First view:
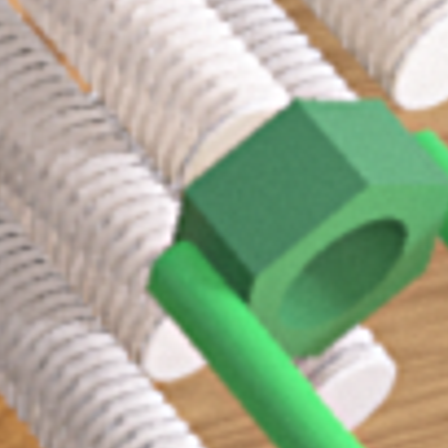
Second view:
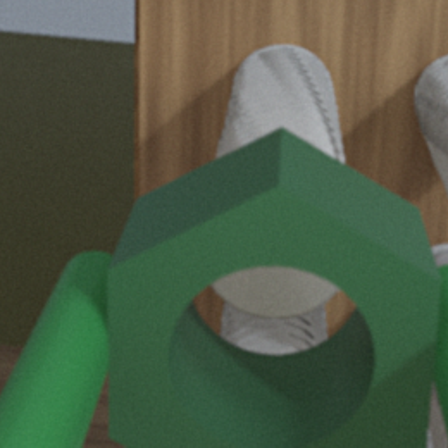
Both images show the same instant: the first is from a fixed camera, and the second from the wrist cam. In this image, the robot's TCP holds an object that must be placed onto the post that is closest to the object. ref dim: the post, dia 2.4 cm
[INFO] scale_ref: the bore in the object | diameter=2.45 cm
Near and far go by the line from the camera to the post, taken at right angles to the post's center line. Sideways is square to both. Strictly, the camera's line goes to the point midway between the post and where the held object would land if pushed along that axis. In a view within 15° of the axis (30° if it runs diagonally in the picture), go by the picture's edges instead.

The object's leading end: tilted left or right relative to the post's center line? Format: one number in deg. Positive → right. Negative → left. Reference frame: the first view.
0.3
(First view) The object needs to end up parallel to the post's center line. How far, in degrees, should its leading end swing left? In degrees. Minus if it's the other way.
0.3
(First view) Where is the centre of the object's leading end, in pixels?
(269, 186)
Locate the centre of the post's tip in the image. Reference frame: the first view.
(242, 155)
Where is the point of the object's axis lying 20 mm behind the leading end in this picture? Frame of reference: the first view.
(342, 272)
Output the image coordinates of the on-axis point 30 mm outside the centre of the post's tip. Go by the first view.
(350, 282)
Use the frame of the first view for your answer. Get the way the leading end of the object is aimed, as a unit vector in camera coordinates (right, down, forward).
[-0.49, -0.74, 0.46]
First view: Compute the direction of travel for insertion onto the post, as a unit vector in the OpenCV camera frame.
[-0.49, -0.73, 0.46]
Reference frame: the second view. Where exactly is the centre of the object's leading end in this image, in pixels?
(275, 276)
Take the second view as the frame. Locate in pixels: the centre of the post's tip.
(276, 251)
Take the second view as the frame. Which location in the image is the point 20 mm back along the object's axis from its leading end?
(271, 359)
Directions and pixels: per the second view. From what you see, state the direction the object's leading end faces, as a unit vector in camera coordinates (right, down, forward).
[-0.01, -0.24, 0.97]
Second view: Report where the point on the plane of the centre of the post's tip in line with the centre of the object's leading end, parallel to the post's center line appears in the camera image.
(276, 250)
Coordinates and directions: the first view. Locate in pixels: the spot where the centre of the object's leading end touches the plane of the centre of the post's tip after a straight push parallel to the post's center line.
(242, 154)
